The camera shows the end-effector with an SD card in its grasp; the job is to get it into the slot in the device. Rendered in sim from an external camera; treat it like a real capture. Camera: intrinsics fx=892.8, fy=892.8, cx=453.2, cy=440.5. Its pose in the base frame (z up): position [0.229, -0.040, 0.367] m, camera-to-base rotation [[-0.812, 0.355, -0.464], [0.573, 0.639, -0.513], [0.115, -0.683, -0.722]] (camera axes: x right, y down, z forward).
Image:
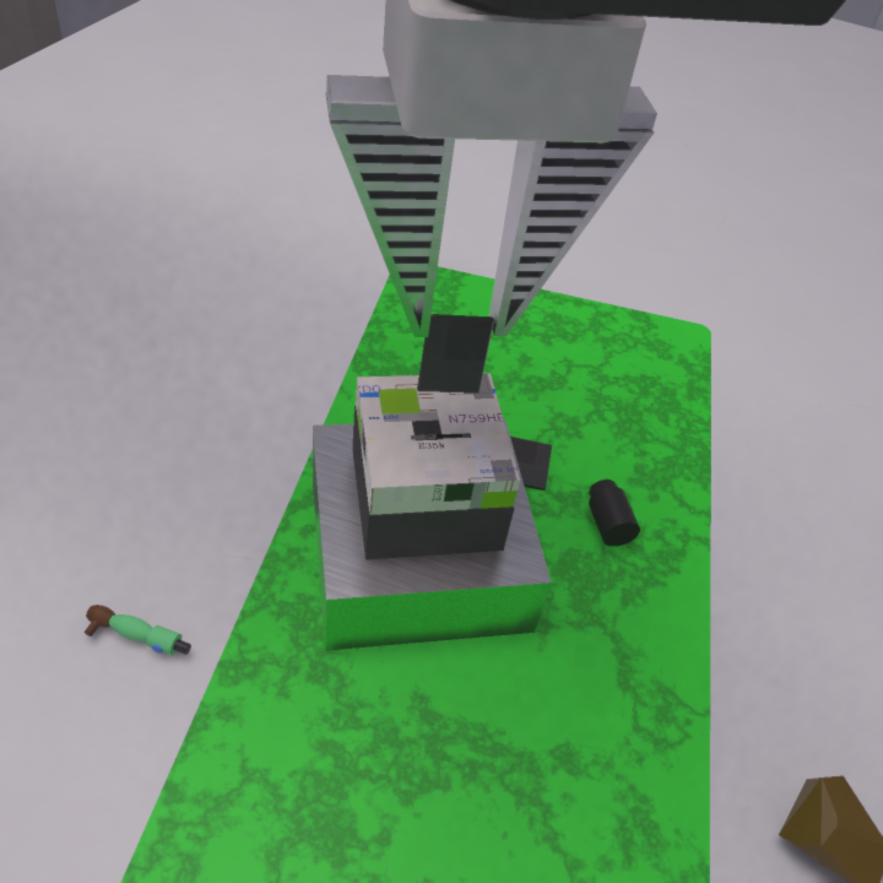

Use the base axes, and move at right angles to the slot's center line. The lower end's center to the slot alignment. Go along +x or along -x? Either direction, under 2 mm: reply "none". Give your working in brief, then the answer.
Move right ≈ -0.1 mm, along [-0.76, 0.65, 0.00]
Move to the far side ≈ 0.0 mm, along [-0.65, -0.76, 0.00]
x: -0.1 × -0.76 + 0.0 × -0.65 = 0.1 mm
So: none
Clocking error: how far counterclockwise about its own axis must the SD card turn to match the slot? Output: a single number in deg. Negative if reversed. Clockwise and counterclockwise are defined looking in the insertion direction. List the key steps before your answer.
Across its lower end, its midline runs from (417, 390) to (478, 391)
Matched to the slot, that would run from (417, 390) to (478, 391)
So it's rolled about 0°
So: 0
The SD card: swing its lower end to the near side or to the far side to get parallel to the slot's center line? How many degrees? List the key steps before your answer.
If it were straight, the SD card would be seen about 47° from end-on
It's seen about 58° from end-on
Its top leans 58 - 47 = 11° to the far side, so its lower end points to the near side
So: 11 degrees to the far side
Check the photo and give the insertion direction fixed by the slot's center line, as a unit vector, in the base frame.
[0.00, 0.00, -1.00]
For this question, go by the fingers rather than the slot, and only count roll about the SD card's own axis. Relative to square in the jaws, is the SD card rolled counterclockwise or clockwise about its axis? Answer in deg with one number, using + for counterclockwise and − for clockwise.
0
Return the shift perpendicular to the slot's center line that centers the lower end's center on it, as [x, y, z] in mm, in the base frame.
[0.1, -0.1, 0.0]
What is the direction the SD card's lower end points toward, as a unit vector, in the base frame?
[0.14, 0.13, -0.98]
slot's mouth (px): (441, 436)
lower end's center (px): (448, 391)
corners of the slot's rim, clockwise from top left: (410, 435), (470, 433), (471, 437), (411, 440)
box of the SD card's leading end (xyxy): [416, 388, 479, 393]
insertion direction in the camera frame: [-0.11, 0.68, 0.72]
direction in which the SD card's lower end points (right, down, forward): [-0.15, 0.81, 0.57]
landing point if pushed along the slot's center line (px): (441, 436)
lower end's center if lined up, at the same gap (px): (448, 391)
